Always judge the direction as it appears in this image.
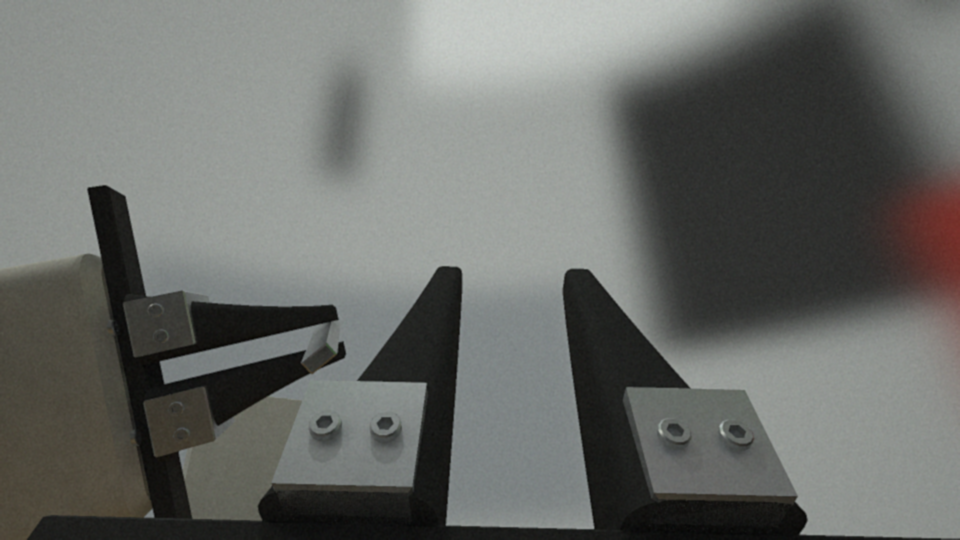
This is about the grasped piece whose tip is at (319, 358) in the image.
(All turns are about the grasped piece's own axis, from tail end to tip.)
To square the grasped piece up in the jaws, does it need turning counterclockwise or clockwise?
Clockwise
